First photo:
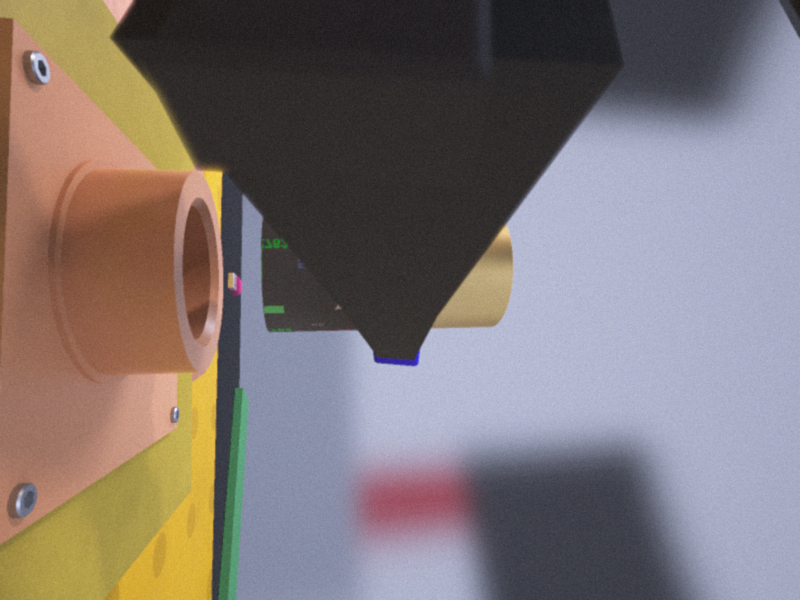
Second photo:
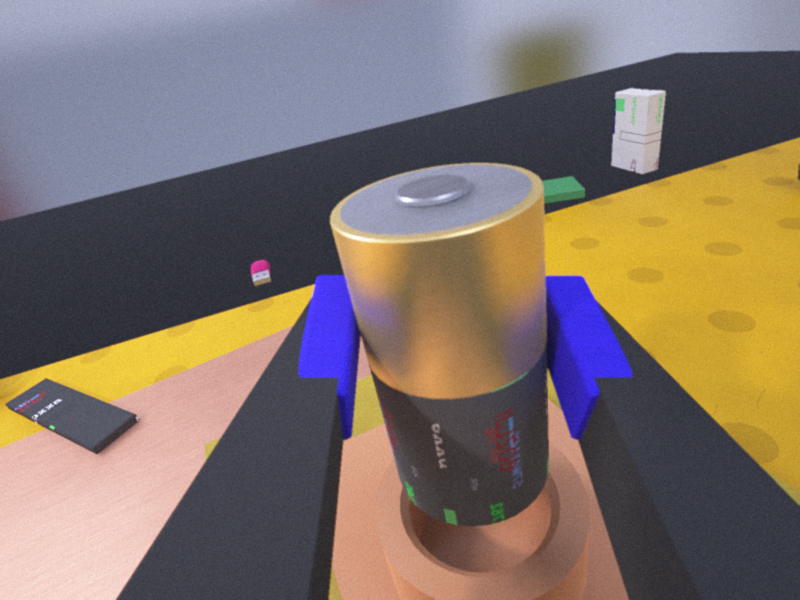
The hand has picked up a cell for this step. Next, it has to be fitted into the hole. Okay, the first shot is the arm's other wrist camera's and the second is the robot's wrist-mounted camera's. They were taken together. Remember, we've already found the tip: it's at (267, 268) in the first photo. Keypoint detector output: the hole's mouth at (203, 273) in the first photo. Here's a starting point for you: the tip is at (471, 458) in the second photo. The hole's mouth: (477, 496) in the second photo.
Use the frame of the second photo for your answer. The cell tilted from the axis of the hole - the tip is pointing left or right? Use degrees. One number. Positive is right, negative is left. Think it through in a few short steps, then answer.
Tip at (471, 458)
50 mm back along its center line: (441, 257)
If it were straight, that would be at (441, 257)
The difference has a component of 0.0 px right
At about 5.99 px/mm, that's 0.0 / 5.99 = 0.0 mm
Its back end leans asin(0.0 / 50) = 0° that way
Answer: 0
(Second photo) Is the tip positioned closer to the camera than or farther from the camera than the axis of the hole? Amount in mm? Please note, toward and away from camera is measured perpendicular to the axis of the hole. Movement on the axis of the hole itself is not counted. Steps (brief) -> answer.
The second photo: tip at (471, 458), hole at (477, 496)
The first photo: tip at (267, 268), hole at (203, 273)
Let g be the gap along the axis, d the offset away from the second photo's camera, and s the offset to the right in the second photo
s ≈ -0.1 mm
In the second photo it looks 7.9 mm out along the axis: 0.58 g + 0.81 d = 7.9
In the first photo it looks 15.4 mm out along the axis: 0.98 g + 0.19 d - 0.12 s = 15.4
Solving: g = 16.0 mm, d = -1.7 mm
Answer: closer, 1.7 mm
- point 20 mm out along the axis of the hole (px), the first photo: (283, 272)
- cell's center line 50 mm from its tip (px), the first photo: (452, 268)
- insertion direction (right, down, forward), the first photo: [-0.98, 0.01, -0.17]
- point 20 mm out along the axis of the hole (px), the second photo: (468, 439)
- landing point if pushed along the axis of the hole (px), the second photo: (477, 503)
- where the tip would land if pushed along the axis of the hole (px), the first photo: (202, 268)
